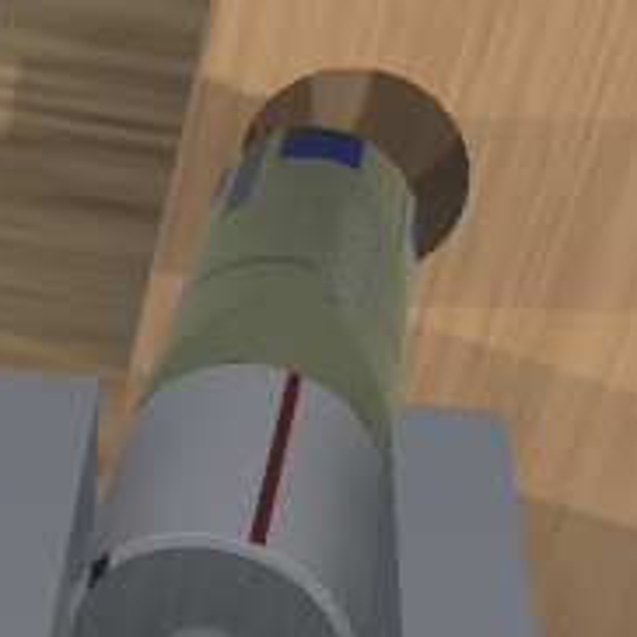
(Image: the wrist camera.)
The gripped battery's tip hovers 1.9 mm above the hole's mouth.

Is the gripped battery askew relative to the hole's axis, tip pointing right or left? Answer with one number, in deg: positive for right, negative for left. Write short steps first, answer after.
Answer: Tip at (315, 220)
50 mm back along its center line: (247, 497)
If it were straight, that would be at (267, 497)
The difference has a component of 20.1 px left
At about 12.96 px/mm, that's 20.1 / 12.96 = 1.6 mm
Its back end leans asin(1.6 / 50) = 2° that way, so its tip points right
=> 2
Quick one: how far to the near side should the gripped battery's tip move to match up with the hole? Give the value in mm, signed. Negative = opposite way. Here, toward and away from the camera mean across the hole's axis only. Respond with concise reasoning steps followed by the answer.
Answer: Tip at (315, 220), hole at (353, 175)
Gap along the axis ≈ 1.9 mm
Pushed straight in, it lands at (316, 212)
Its miss has a component of 41.8 px to the far side
Scale that way ≈ 8.85 px/mm
Offset = 41.8 / 8.85 = 4.7 mm
=> 4.7
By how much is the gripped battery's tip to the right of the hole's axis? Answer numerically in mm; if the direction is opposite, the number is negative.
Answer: -3.1
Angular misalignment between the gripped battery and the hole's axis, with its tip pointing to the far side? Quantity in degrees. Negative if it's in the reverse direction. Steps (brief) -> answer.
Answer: If it were straight, the gripped battery would be seen about 26° from end-on
It's seen about 26° from end-on
Its back end leans 26 - 26 = 0°
=> 0
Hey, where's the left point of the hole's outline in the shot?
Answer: (239, 157)
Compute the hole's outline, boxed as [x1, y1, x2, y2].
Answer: [239, 68, 469, 277]
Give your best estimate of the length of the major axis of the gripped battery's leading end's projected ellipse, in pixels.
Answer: 205 px
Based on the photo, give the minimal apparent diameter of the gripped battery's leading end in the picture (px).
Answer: 183 px
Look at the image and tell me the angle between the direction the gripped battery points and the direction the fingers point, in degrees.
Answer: 7°
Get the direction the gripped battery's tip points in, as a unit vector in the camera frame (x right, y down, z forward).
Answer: [0.17, -0.41, 0.89]
